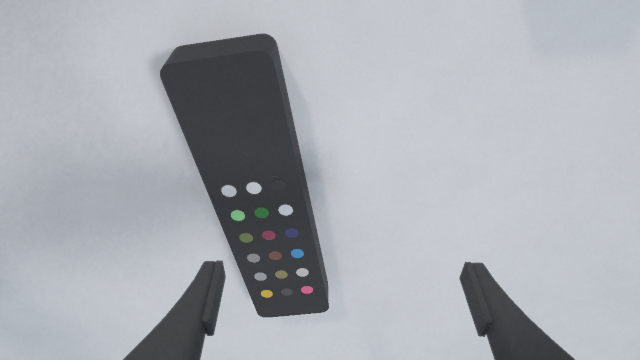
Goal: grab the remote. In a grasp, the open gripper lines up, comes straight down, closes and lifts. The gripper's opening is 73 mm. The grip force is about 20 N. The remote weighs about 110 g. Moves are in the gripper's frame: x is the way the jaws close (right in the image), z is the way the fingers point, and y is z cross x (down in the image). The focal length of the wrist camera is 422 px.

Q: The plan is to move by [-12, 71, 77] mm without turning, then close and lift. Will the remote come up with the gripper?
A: No
